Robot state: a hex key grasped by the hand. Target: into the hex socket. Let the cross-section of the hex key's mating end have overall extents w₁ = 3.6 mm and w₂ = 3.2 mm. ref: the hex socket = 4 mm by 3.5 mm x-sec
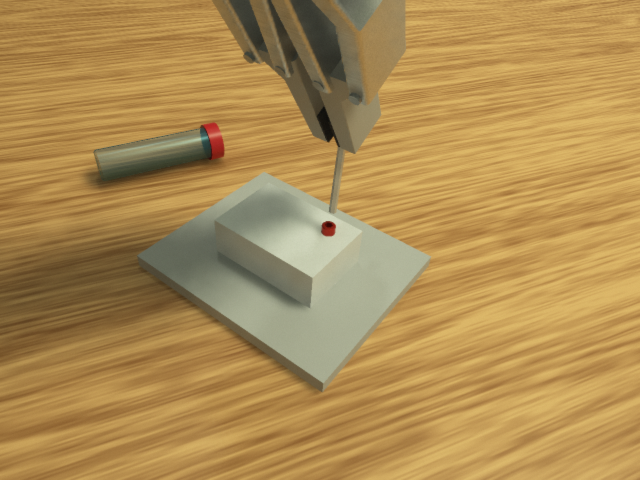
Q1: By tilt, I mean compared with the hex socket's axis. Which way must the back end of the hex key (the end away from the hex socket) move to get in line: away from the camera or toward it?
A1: Toward it

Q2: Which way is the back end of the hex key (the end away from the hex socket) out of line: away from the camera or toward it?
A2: Away from the camera

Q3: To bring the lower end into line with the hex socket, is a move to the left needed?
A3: yes

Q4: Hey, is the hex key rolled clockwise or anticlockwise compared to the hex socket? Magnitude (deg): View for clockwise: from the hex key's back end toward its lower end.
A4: Can't tell exactly from this view: somewhere between 38 degrees clockwise and 9 degrees anticlockwise. I'd look again from closer, or from another side.

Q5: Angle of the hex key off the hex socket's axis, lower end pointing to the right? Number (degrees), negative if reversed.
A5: -2

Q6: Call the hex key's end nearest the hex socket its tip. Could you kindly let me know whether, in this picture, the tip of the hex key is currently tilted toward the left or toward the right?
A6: The tip is tilted toward the left.

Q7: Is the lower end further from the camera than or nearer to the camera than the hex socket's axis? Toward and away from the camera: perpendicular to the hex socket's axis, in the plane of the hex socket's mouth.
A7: further

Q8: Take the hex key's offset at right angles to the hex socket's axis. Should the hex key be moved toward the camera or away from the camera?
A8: toward the camera
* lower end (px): (332, 212)
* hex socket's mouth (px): (328, 225)
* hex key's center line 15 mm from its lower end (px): (336, 182)
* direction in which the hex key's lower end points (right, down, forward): [-0.12, 0.89, 0.45]
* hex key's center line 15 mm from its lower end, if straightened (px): (335, 186)
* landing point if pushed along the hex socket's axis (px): (331, 222)
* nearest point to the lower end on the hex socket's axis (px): (329, 214)
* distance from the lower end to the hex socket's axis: 2.1 mm
